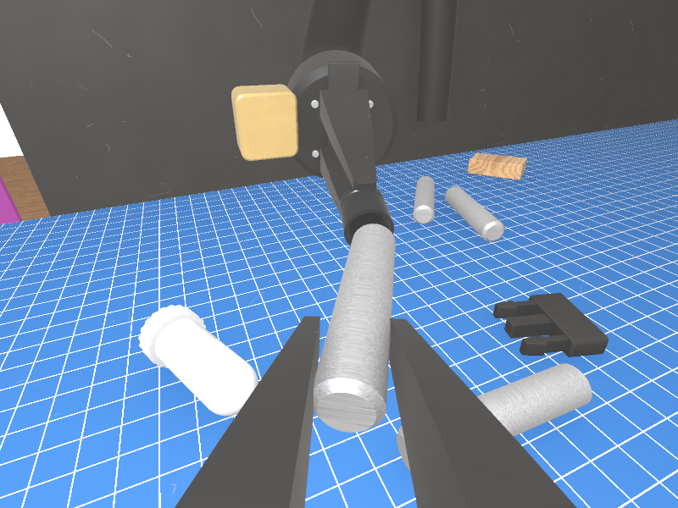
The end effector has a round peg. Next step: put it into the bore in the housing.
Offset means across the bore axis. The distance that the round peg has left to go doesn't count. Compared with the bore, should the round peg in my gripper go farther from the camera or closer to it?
It should go farther from the camera.
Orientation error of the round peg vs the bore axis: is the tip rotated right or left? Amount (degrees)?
11.4 deg right
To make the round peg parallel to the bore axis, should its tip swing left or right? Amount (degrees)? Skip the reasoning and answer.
11.4 deg left
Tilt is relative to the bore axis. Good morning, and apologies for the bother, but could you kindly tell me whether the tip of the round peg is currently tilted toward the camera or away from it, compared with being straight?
Away
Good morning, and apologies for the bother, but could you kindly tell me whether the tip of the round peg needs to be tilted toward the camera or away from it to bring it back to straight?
Toward
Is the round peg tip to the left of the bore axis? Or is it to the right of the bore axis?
Right
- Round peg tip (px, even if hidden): [374, 240]
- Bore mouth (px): [369, 231]
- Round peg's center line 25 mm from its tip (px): [368, 275]
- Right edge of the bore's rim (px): [390, 225]
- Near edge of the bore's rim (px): [364, 213]
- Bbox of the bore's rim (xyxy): [347, 212, 390, 248]
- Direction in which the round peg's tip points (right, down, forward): [0.16, -0.49, 0.86]
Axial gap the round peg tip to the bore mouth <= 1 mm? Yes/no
No
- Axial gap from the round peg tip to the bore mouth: 10.5 mm
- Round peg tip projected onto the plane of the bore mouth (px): [370, 226]
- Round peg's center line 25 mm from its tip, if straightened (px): [385, 283]
